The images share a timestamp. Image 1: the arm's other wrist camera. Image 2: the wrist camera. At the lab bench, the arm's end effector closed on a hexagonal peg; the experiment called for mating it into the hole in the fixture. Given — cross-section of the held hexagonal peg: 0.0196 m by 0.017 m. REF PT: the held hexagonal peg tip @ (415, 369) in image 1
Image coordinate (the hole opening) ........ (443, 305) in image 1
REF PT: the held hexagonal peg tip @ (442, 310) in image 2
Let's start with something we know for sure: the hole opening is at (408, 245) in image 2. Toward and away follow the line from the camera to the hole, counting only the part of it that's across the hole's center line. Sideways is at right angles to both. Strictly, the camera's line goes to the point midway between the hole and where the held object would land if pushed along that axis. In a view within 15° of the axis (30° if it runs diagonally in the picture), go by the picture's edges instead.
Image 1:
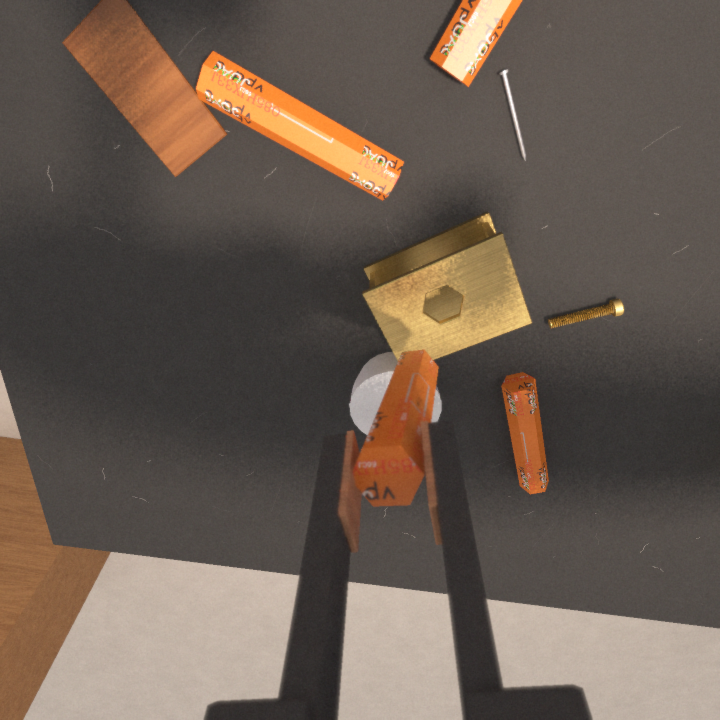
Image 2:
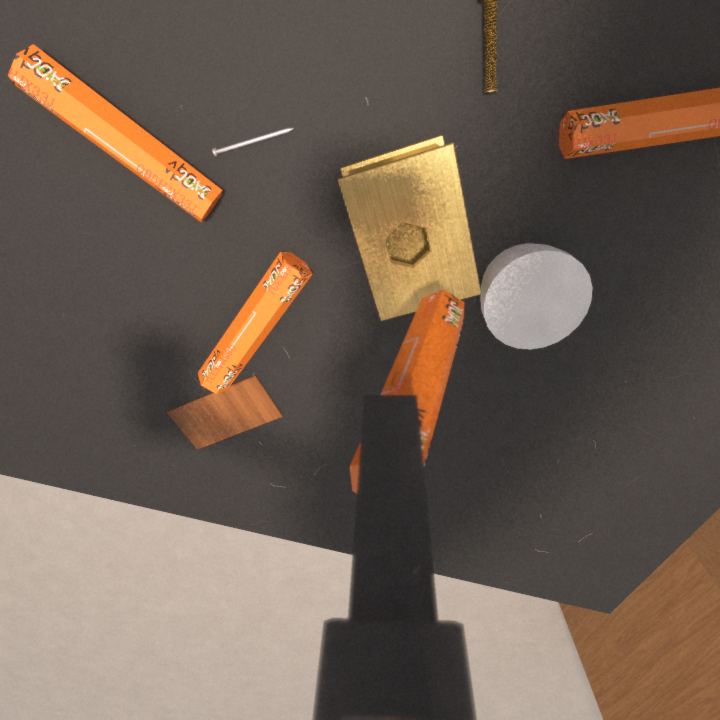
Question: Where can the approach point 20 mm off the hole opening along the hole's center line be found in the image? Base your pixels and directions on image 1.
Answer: (448, 326)
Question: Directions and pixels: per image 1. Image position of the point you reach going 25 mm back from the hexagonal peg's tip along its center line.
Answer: (410, 389)
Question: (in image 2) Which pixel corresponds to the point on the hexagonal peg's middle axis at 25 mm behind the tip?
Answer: (430, 345)
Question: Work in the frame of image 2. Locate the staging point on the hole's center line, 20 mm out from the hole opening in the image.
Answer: (412, 260)
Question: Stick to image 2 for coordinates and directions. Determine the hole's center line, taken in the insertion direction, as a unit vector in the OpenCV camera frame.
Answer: [0.00, -0.50, 0.86]
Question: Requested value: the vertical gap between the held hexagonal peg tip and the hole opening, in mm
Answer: 33 mm
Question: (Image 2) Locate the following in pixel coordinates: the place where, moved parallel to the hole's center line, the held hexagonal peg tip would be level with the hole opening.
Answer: (431, 281)
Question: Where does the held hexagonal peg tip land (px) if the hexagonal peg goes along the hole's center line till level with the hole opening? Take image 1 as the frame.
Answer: (411, 330)
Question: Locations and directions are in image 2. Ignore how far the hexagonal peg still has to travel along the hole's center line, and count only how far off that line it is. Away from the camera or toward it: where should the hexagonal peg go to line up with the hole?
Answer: Toward it
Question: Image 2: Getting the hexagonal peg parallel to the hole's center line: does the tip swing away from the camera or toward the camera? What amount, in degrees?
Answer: 0°
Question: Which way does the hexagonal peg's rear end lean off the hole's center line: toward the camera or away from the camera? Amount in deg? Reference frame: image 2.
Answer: 0°
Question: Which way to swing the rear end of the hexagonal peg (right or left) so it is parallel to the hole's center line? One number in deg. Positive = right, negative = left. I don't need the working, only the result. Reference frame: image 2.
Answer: 19
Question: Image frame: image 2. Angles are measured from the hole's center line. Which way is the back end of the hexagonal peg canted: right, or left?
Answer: It's canted left.
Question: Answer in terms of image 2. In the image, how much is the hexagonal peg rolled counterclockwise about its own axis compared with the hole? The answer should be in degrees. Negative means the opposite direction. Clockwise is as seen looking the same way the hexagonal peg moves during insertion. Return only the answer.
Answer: -14
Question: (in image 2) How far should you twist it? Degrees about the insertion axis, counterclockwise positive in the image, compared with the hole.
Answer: +14
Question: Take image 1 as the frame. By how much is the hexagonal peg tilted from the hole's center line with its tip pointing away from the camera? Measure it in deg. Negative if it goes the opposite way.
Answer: 18
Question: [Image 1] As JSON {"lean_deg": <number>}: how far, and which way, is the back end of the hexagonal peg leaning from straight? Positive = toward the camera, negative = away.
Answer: {"lean_deg": 18}
